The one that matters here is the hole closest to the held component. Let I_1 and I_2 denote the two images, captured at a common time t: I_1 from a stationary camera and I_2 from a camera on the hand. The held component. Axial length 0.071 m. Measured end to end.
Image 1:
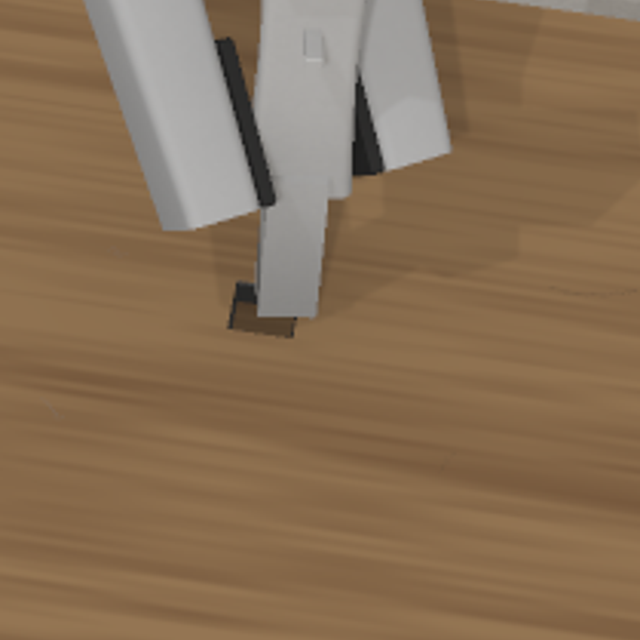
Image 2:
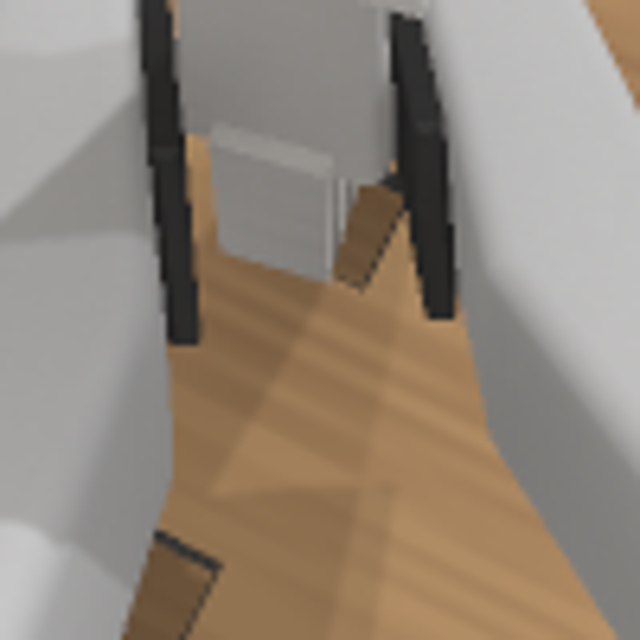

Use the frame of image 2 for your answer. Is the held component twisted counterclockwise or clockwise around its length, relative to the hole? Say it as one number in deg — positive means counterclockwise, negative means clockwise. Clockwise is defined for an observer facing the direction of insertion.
10.1

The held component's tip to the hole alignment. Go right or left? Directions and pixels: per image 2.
Right

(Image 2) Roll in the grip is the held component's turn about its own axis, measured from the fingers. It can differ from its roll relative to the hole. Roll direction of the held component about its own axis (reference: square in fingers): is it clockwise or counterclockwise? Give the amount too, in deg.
Clockwise, 22.9 degrees

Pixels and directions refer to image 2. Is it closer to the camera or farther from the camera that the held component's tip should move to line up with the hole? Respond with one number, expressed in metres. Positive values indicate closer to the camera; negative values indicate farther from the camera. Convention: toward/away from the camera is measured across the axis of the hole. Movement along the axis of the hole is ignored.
-0.0005
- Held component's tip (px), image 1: (285, 296)
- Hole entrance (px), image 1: (264, 309)
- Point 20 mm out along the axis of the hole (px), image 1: (277, 168)
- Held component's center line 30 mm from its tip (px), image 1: (306, 79)
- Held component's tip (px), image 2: (290, 216)
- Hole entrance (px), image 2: (335, 209)
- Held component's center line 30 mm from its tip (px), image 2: (282, 27)
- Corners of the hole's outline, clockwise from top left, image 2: (309, 134), (413, 185), (361, 286), (257, 234)
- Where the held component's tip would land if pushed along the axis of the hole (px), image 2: (290, 220)
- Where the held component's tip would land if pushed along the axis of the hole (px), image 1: (285, 300)

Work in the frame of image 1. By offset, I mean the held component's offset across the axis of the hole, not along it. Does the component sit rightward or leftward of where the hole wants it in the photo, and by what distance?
Rightward, 1.9 mm

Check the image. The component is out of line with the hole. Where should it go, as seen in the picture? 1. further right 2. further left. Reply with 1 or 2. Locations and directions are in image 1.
2
